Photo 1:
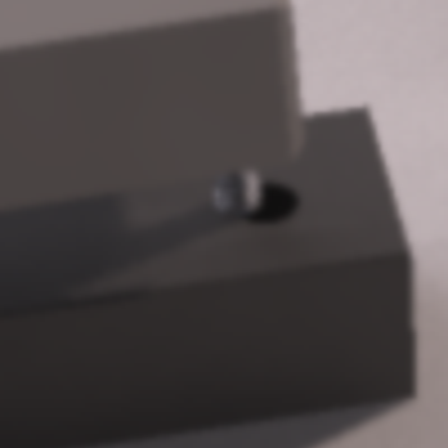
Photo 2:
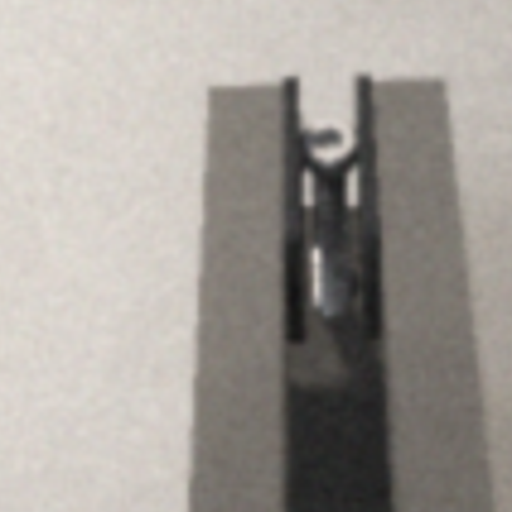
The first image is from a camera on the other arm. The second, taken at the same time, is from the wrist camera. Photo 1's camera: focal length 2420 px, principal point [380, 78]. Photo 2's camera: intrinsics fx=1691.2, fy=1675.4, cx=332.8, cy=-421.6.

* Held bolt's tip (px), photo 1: [237, 201]
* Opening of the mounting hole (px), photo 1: [267, 203]
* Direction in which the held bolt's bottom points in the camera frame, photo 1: [0.05, 0.78, 0.62]
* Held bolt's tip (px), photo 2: [334, 300]
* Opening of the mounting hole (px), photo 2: [334, 284]
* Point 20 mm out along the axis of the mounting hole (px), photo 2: [328, 118]
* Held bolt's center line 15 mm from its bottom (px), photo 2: [330, 180]
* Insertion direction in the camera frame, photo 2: [0.03, 0.88, 0.48]
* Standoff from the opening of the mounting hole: 0.4 mm
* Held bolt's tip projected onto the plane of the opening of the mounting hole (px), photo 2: [334, 303]
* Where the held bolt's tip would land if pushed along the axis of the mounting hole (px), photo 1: [238, 206]

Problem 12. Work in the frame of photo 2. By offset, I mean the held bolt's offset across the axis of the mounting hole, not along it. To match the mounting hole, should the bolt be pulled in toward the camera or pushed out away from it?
Pushed out
